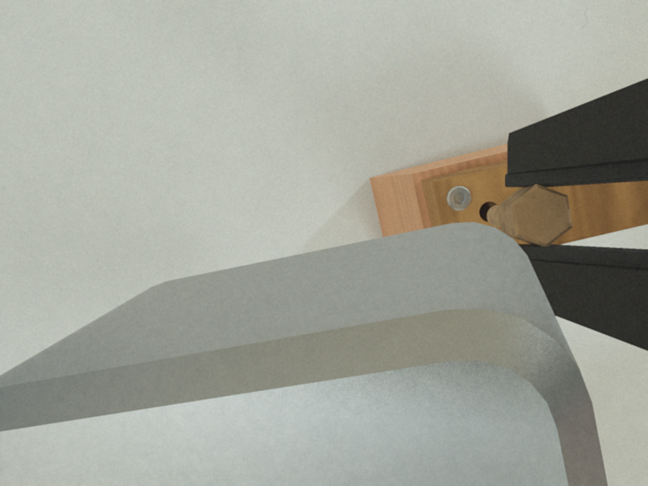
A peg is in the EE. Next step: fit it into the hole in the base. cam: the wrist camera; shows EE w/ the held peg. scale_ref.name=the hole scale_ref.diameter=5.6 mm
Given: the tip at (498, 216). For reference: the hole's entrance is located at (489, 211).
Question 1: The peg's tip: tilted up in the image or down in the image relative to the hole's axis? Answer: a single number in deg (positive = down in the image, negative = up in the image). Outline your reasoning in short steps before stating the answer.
Tip at (498, 216)
50 mm back along its center line: (536, 215)
If it were straight, that would be at (574, 240)
The difference has a component of 24.2 px up in the image
At about 5.88 px/mm, that's 24.2 / 5.88 = 4.1 mm
Its back end leans asin(4.1 / 50) = 5° that way, so its tip points down in the image
So: 5
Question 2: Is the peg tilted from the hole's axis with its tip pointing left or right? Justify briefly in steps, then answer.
Tip at (498, 216)
50 mm back along its center line: (536, 215)
If it were straight, that would be at (574, 240)
The difference has a component of 37.7 px left
At about 5.89 px/mm, that's 37.7 / 5.89 = 6.4 mm
Its back end leans asin(6.4 / 50) = 7° that way, so its tip points right
So: right
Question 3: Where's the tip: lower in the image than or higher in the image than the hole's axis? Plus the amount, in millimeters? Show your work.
Tip at (498, 216), hole at (489, 211)
Gap along the axis ≈ 17.5 mm
Pushed straight in, it lands at (481, 210)
Its miss has a component of 1.2 px up in the image
Scale that way ≈ 3.72 px/mm
Offset = 1.2 / 3.72 = 0.3 mm
So: higher, 0.3 mm
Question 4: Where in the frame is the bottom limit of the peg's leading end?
(497, 226)
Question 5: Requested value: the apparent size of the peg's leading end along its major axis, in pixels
22 px
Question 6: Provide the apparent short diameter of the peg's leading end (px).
22 px
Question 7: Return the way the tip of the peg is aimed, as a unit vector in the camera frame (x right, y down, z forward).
[0.12, -0.04, 0.99]
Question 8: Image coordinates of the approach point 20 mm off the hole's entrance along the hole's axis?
(510, 218)
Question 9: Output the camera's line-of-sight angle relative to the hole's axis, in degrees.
15°
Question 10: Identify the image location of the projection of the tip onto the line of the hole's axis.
(507, 217)
